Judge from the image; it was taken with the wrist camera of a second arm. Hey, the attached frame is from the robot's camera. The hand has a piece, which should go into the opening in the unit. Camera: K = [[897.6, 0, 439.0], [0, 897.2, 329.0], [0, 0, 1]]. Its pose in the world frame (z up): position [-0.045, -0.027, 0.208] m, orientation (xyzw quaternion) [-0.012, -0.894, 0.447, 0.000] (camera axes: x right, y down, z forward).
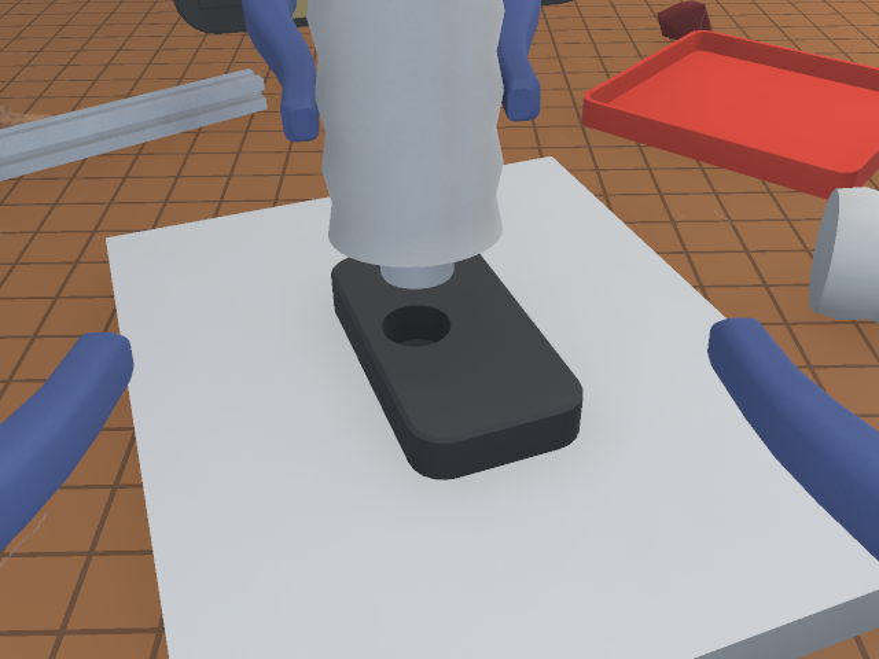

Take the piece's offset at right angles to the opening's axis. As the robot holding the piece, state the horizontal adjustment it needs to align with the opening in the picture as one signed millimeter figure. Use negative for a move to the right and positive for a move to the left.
+1 mm

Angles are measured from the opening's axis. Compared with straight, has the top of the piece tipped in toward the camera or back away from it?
It has tipped 7 degrees back away from the camera.

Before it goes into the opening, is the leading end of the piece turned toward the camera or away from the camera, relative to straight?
toward

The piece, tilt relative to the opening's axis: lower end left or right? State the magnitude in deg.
right, 1 degree

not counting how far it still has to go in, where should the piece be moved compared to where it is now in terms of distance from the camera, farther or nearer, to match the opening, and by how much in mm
farther, 7 mm

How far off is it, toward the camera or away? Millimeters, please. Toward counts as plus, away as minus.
+7 mm

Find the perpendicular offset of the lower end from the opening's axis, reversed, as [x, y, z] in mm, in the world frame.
[0.8, -6.7, 0.0]

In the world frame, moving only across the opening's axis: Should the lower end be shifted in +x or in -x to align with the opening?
+x

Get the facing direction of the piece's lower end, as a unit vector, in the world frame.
[-0.02, 0.12, -0.99]

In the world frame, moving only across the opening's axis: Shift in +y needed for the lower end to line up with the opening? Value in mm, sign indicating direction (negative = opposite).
-7

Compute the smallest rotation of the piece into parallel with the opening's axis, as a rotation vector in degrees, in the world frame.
[-7, -1, 0]

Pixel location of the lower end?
(417, 273)

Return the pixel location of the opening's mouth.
(416, 325)

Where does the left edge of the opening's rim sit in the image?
(381, 326)

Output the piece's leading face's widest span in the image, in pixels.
69 px

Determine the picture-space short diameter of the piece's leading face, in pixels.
31 px

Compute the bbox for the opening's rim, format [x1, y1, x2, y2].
[381, 305, 450, 346]

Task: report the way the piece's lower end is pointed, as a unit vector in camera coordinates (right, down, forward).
[0.03, 0.86, 0.50]

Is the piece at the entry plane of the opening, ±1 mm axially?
no

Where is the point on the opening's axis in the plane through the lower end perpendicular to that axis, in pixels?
(414, 258)

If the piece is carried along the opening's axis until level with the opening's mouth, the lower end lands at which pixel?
(419, 340)
